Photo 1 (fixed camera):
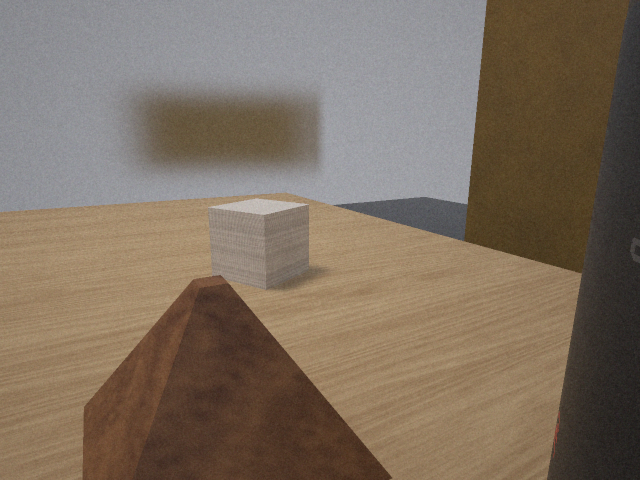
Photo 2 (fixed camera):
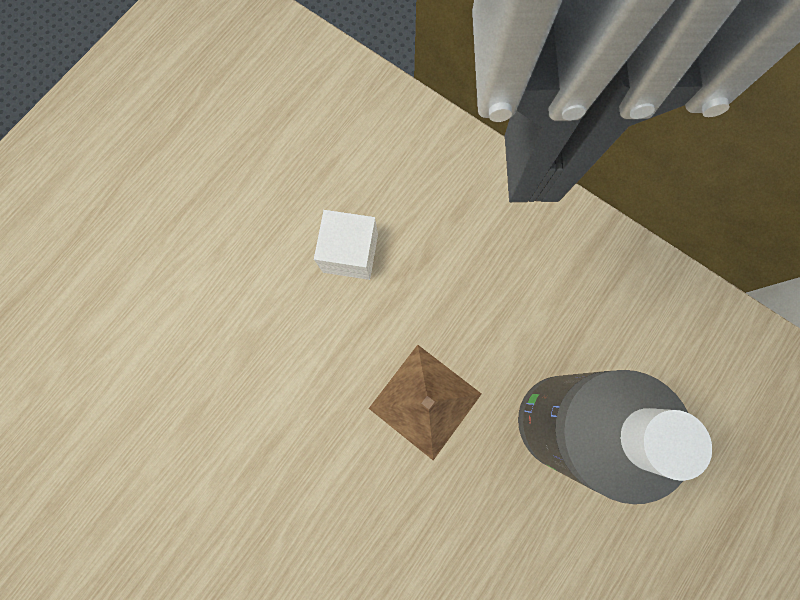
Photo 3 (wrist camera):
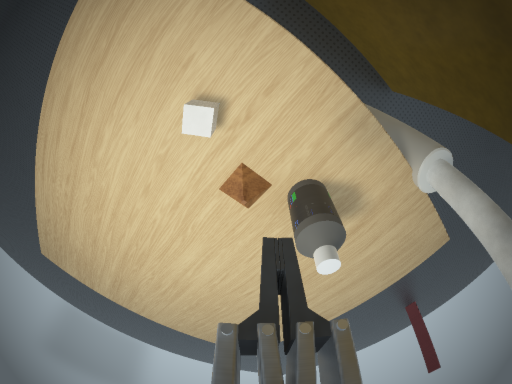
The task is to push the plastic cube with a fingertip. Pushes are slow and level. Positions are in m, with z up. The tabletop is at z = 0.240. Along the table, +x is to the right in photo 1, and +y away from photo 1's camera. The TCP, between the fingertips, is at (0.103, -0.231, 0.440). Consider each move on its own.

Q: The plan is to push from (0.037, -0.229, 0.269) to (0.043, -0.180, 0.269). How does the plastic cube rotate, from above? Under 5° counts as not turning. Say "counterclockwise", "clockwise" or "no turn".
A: counterclockwise

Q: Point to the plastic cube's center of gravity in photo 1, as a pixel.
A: (260, 240)

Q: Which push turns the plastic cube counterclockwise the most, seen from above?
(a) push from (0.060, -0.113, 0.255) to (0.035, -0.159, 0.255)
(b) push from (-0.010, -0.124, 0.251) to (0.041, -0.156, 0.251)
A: (a)

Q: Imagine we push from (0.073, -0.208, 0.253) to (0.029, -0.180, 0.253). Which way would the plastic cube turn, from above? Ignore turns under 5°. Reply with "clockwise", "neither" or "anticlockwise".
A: clockwise

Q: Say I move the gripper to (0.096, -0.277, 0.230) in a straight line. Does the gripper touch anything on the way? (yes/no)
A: yes

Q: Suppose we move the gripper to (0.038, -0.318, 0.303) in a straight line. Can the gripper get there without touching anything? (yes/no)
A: yes

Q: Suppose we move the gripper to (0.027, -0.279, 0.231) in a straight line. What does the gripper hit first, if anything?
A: The pyramid

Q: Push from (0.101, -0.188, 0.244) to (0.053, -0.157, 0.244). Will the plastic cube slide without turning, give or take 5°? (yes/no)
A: no

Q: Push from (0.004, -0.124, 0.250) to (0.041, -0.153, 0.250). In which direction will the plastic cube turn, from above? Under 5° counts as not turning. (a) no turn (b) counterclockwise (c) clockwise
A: c

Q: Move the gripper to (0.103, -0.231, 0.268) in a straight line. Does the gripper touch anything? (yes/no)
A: no

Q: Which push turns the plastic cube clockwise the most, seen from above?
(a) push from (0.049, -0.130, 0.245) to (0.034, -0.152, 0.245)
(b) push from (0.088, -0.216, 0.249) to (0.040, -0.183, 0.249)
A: (b)

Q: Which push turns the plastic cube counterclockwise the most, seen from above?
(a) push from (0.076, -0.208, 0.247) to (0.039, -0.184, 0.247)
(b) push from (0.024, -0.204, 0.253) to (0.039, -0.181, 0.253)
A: (b)
